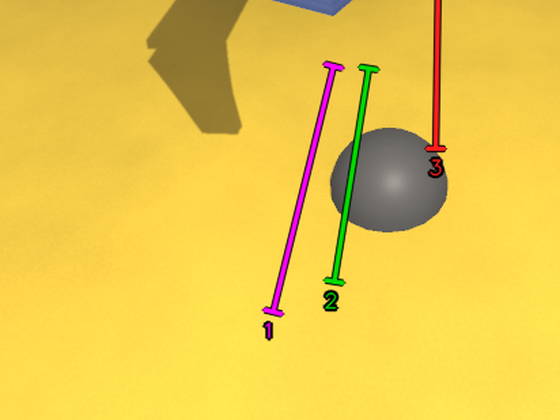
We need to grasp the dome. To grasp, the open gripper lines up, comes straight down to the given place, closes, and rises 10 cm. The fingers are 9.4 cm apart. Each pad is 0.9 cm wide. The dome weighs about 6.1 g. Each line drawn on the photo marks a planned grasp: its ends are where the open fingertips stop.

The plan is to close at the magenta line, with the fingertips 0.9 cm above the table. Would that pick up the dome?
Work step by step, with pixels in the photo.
Open fingertips: [273, 311] and [333, 66]
Way in: clear.
Between the pads: nothing. They close 0.3 cm to the side of it.
Answer: No.
